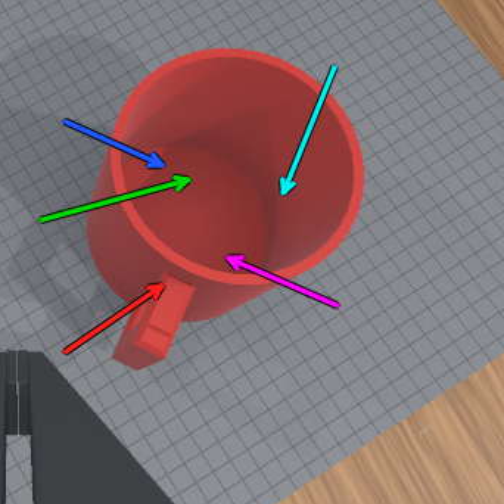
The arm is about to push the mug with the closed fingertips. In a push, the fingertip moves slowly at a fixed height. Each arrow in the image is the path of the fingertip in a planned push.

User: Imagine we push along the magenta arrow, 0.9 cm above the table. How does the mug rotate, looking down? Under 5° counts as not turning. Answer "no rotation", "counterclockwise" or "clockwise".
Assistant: no rotation
